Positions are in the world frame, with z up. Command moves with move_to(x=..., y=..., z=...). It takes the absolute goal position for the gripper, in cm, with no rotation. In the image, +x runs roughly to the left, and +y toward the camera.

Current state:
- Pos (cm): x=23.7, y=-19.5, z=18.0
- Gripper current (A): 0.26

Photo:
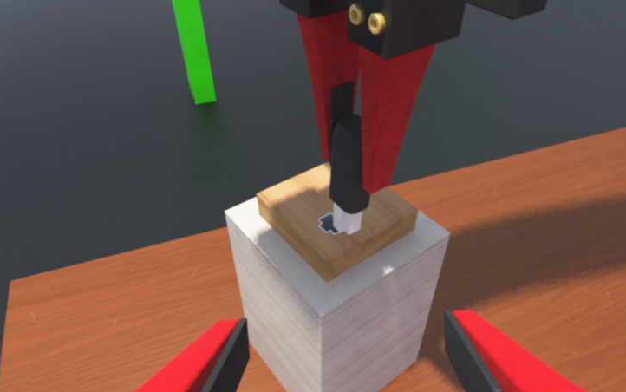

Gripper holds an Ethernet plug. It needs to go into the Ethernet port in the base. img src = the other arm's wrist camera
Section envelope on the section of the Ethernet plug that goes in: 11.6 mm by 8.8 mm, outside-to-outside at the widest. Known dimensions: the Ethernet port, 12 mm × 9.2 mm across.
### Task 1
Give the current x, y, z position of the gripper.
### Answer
x=23.7, y=-19.5, z=18.0
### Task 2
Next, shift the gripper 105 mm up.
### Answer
move_to(x=23.7, y=-19.5, z=28.5)
